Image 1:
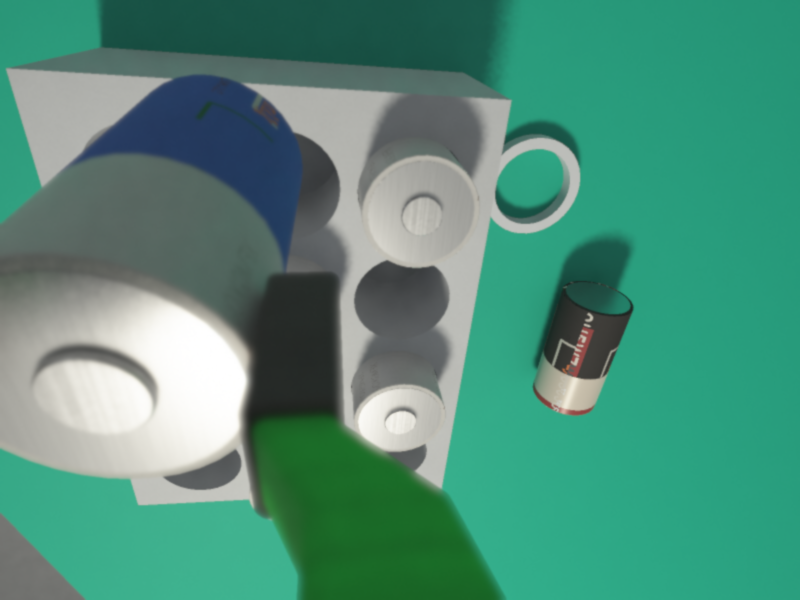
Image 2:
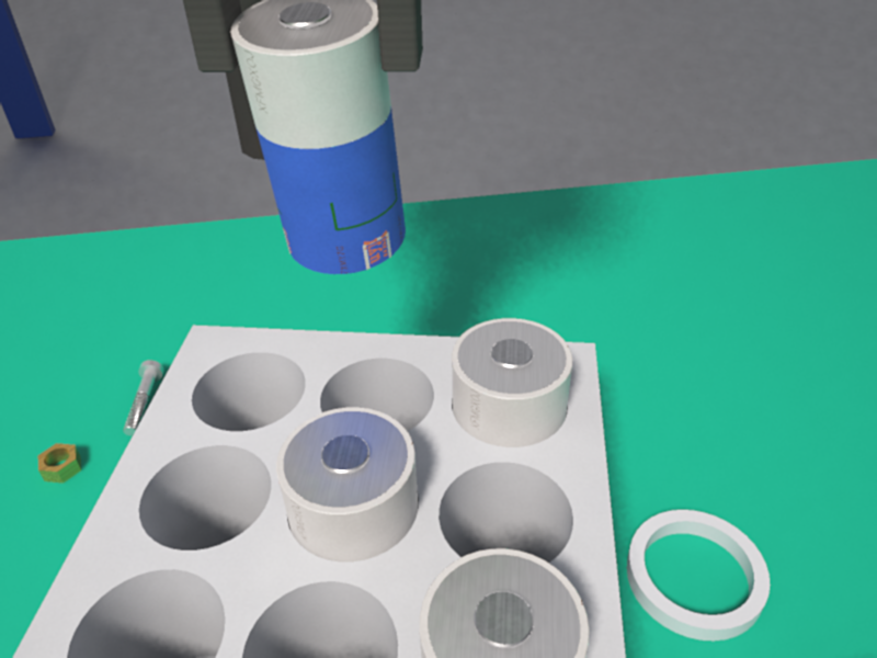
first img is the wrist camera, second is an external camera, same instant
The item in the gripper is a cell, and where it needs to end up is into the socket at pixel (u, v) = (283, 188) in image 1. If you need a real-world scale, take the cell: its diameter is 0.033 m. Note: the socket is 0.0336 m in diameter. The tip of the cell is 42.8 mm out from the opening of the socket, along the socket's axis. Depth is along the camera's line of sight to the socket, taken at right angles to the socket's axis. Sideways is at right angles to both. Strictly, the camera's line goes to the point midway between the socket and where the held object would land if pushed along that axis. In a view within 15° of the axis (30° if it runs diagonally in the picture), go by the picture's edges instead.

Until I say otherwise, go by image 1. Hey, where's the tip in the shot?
[219, 161]
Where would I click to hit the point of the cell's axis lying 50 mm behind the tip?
[135, 321]
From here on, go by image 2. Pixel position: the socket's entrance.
[377, 396]
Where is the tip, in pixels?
[346, 235]
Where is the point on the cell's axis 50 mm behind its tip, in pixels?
[314, 65]
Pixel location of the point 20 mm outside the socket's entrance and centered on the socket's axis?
[371, 345]
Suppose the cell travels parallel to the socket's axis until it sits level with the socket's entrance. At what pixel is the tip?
[360, 350]
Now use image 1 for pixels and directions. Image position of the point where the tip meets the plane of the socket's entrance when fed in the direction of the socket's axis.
[248, 117]
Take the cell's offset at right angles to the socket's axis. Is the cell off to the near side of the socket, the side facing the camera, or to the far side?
near
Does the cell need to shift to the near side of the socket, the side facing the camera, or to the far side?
far
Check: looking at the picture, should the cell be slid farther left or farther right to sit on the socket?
Farther right
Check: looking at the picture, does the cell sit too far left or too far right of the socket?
Too far left
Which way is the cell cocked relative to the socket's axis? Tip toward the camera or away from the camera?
Toward
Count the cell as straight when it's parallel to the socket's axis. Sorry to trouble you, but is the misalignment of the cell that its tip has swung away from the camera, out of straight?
No
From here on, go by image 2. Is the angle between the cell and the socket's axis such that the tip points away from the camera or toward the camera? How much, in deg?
Away, 6 deg
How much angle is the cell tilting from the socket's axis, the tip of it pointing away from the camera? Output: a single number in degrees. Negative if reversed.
6
